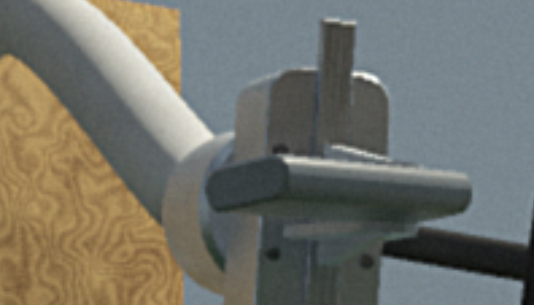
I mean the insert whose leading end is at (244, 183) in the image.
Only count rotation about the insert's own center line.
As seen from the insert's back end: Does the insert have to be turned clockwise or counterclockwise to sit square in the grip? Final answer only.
counterclockwise
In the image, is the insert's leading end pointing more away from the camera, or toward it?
toward
